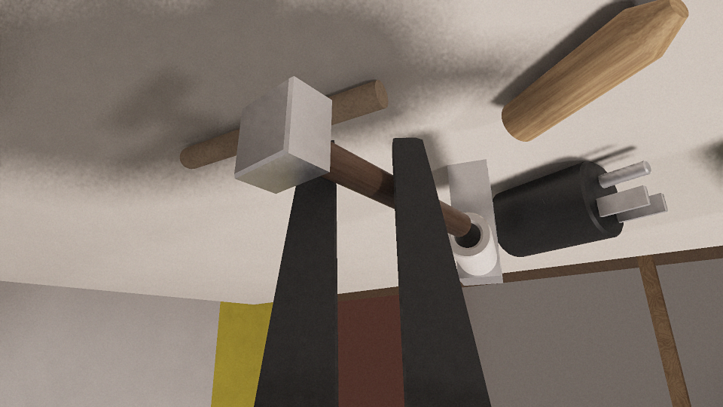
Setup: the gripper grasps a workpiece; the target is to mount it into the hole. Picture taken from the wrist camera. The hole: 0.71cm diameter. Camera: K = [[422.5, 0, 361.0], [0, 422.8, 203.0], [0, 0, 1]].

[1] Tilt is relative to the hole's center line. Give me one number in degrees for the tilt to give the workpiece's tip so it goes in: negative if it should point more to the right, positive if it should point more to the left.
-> +20°
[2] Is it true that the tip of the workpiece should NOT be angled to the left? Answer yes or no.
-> no
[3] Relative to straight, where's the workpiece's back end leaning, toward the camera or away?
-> It's leaning away from the camera.
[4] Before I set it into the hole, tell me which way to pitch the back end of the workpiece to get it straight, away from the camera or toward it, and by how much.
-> Toward the camera by 9°
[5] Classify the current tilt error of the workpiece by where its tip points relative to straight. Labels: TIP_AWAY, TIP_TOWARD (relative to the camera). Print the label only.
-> TIP_TOWARD
